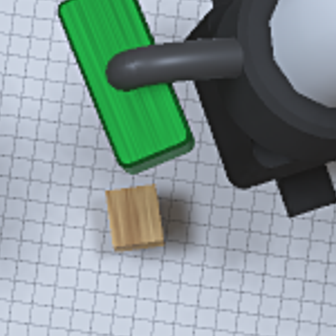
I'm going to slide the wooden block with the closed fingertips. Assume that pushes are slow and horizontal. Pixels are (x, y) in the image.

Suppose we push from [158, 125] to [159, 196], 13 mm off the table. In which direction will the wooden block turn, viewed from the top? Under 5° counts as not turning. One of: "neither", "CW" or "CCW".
CW
